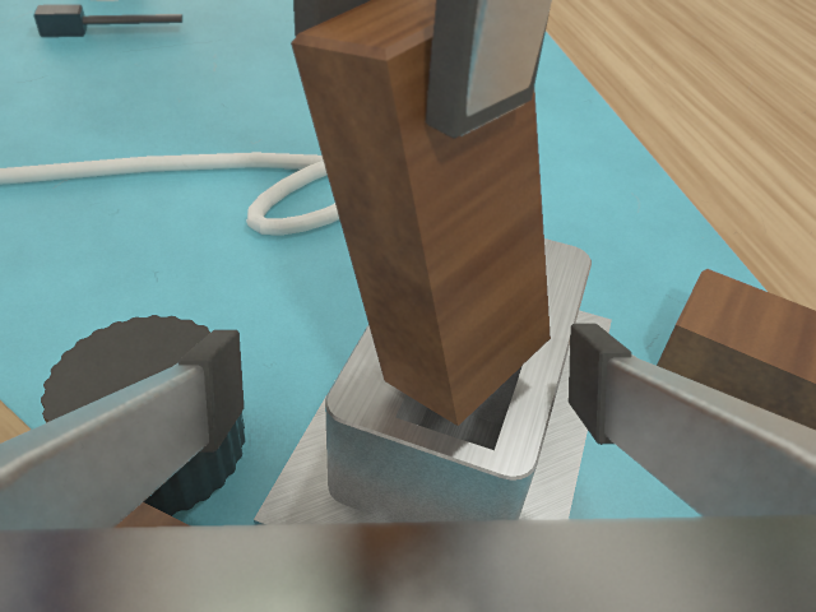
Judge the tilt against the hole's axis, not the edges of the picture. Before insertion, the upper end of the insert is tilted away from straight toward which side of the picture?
Left
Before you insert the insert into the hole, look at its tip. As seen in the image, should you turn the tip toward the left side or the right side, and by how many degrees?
The left side, 14 degrees
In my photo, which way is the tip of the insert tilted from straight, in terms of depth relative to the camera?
Toward the camera
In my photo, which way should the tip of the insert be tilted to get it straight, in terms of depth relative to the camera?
Away from the camera
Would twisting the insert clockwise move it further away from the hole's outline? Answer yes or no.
Yes
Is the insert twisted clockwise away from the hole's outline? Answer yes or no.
Yes
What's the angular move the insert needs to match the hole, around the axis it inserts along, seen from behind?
24 degrees counterclockwise
